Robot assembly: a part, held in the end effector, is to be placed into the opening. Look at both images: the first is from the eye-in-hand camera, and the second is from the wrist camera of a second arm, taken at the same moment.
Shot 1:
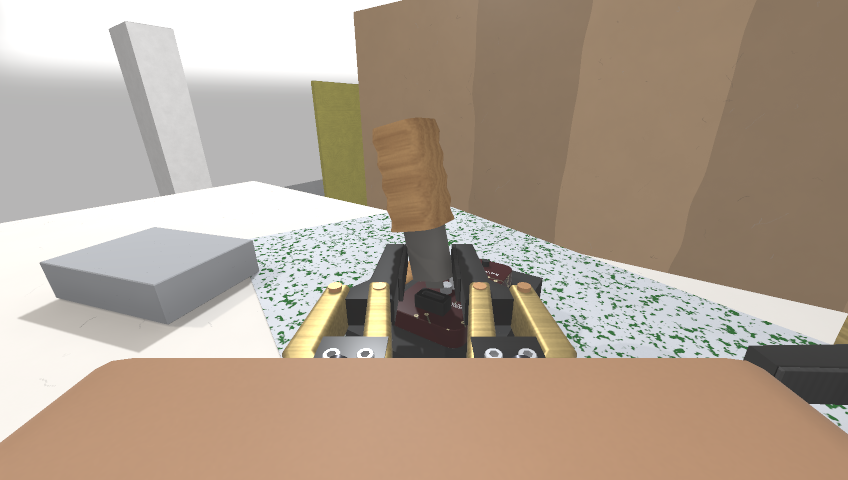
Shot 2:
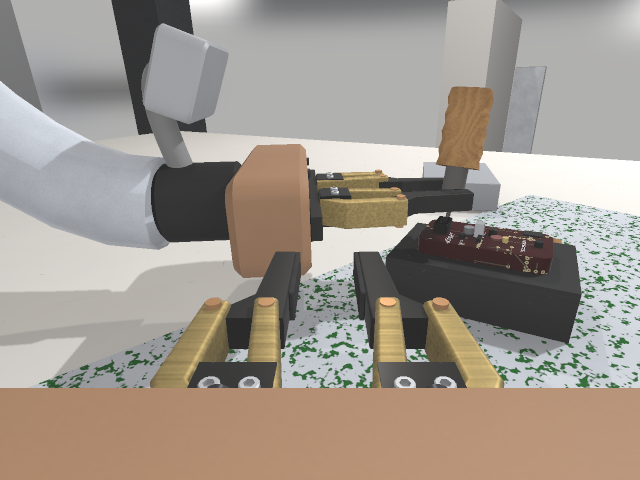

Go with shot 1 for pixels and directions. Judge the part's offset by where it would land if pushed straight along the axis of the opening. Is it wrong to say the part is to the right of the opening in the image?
No
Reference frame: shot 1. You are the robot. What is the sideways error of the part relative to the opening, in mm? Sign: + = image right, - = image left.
+1 mm
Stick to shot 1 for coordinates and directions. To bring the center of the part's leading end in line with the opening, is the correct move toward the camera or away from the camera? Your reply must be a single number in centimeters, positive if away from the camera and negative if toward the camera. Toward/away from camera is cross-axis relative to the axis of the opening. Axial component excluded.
-0.2
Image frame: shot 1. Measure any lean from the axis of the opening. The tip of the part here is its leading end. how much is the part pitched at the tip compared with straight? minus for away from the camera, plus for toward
+9°
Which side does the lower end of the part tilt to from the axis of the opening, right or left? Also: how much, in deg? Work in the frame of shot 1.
11 degrees right
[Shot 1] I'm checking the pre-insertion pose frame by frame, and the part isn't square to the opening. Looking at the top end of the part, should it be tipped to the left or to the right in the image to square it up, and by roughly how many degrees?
To the right, about 11°
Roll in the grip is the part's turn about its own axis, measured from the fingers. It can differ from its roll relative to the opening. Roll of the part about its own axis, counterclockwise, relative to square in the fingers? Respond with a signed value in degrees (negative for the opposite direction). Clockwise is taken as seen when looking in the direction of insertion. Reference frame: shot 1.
-31
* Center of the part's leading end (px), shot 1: (435, 287)
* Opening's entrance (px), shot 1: (433, 295)
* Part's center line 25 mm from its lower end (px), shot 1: (425, 236)
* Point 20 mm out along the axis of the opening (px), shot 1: (433, 256)
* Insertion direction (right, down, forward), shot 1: [0.00, 0.93, 0.36]
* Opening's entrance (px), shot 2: (443, 220)
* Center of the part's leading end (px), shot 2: (447, 216)
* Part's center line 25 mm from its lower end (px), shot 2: (455, 176)
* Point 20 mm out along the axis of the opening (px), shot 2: (446, 189)
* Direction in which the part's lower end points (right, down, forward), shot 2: [-0.13, 0.97, 0.20]
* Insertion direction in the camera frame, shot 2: [0.02, 0.92, 0.39]
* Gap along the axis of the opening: 0.3 cm
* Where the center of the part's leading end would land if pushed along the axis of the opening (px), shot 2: (447, 220)
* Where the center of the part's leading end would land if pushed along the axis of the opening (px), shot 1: (435, 292)
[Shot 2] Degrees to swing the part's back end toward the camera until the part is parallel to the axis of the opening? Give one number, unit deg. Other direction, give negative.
13
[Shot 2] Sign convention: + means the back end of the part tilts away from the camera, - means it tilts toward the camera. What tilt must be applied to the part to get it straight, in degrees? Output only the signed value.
-13
